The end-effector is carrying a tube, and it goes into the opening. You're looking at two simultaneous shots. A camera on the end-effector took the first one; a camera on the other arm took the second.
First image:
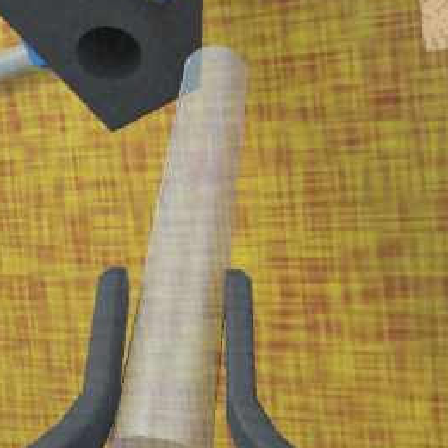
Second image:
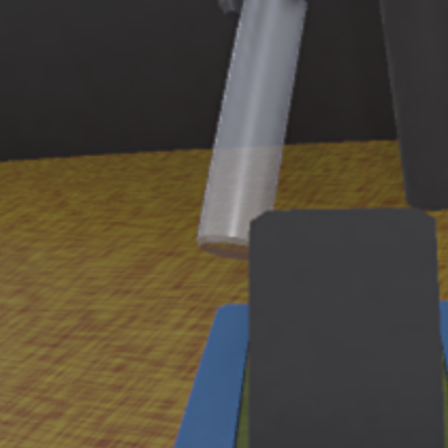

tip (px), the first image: (216, 67)
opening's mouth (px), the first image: (109, 54)
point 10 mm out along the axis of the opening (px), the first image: (102, 82)
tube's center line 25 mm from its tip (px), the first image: (203, 160)
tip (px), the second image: (230, 251)
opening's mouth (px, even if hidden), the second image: (330, 250)
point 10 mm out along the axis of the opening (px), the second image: (330, 192)
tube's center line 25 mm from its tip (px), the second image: (252, 126)
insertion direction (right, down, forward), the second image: [0.02, 0.96, -0.27]
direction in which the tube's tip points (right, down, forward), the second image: [-0.12, 0.95, -0.30]
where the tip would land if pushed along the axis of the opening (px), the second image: (230, 269)
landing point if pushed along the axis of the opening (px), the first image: (216, 58)
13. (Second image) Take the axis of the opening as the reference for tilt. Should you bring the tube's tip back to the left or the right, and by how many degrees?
The right, 8°
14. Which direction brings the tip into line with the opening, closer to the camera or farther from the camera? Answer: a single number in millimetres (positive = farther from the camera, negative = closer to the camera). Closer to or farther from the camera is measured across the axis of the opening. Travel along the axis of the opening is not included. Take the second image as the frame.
-15
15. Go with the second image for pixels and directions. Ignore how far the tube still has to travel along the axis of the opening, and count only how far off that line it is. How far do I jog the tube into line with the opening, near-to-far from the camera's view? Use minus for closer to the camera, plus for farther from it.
-15 mm
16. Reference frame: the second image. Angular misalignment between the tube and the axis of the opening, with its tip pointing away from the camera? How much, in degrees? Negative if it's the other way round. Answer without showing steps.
-1
